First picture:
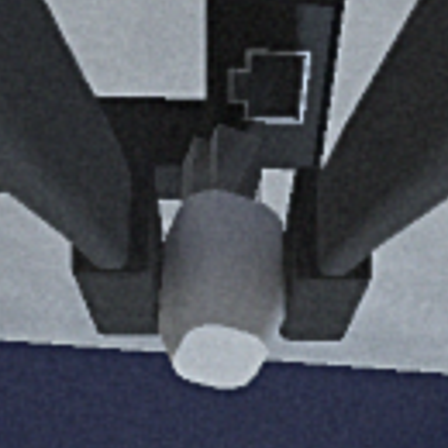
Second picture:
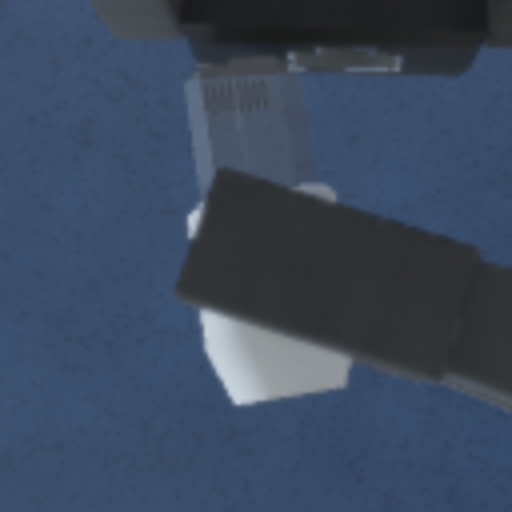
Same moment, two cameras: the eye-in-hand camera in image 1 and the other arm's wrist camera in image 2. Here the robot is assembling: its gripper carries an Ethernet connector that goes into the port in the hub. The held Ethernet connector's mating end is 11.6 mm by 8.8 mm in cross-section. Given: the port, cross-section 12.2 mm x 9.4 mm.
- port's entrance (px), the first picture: [275, 87]
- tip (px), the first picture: [225, 160]
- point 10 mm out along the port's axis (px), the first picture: [276, 146]
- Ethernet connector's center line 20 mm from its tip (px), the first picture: [222, 260]
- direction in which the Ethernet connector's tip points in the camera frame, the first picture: [0.01, -0.81, 0.59]
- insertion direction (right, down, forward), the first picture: [0.01, -0.90, 0.44]
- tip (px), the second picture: [240, 70]
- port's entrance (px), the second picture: [345, 62]
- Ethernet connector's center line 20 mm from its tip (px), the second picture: [267, 243]
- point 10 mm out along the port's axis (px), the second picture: [343, 144]
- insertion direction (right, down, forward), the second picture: [0.02, -0.98, 0.19]
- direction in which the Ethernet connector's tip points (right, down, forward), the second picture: [-0.16, -0.97, 0.19]
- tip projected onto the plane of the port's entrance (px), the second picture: [241, 45]
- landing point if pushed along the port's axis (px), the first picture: [225, 144]

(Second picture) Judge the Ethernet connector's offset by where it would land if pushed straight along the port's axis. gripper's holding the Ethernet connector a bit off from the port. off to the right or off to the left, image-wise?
to the left

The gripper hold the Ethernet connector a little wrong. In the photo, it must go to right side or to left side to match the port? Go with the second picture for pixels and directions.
Right side

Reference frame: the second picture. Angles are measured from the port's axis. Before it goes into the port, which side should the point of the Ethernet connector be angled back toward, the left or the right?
It should be angled back toward the right.

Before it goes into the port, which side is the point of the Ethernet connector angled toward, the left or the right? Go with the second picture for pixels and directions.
It's angled toward the left.

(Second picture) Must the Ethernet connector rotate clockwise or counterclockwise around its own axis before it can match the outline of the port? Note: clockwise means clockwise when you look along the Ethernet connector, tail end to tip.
counterclockwise

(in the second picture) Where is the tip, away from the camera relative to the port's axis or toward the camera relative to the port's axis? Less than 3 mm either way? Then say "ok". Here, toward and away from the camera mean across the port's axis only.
toward

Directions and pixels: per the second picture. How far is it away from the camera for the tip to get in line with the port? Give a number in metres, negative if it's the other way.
0.0062

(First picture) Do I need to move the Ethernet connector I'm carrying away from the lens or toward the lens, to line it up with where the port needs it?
I need to move it toward the lens.
